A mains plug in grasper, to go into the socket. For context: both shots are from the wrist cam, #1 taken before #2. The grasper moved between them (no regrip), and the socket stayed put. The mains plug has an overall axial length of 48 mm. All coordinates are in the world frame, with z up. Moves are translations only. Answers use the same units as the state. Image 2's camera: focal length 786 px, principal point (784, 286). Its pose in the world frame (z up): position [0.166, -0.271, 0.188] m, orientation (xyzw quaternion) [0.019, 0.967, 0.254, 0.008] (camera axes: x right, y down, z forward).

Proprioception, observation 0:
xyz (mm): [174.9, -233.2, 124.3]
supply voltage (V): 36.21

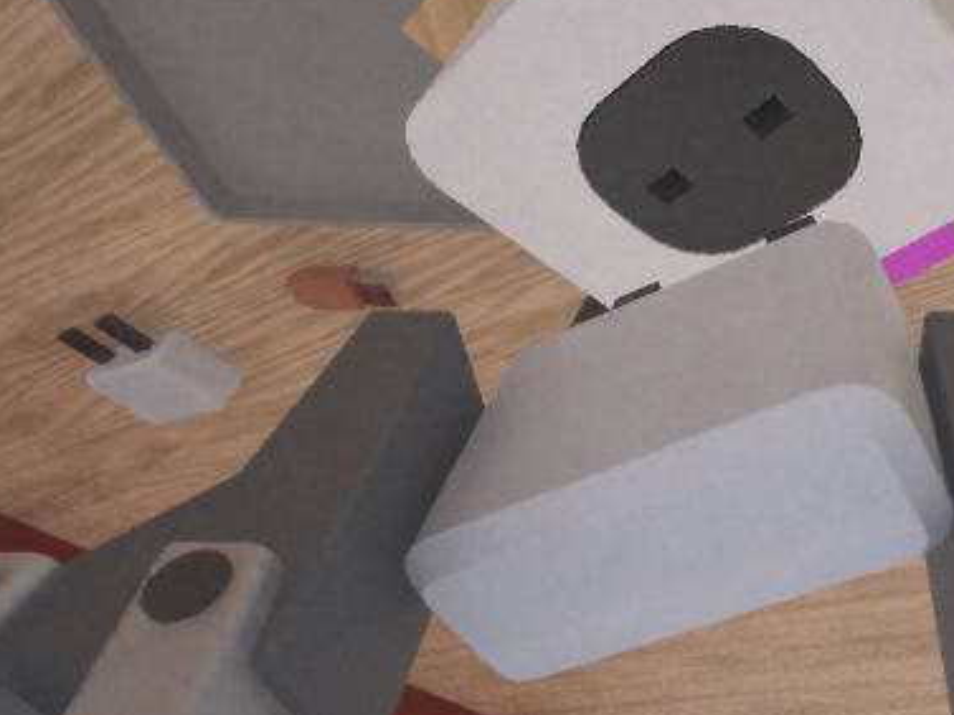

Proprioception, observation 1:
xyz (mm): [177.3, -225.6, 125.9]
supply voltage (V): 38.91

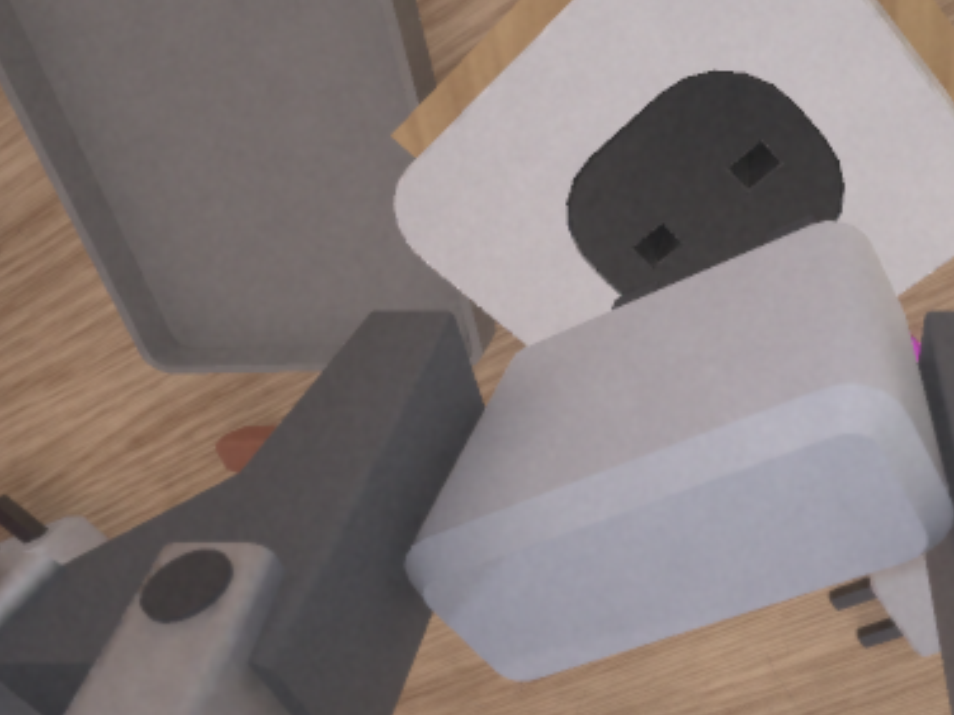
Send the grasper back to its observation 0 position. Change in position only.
[-2.4, -7.6, -1.6]
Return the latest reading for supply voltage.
38.91 V
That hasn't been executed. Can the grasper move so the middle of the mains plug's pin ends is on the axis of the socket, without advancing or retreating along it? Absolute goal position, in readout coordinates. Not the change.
[182.3, -221.2, 125.9]
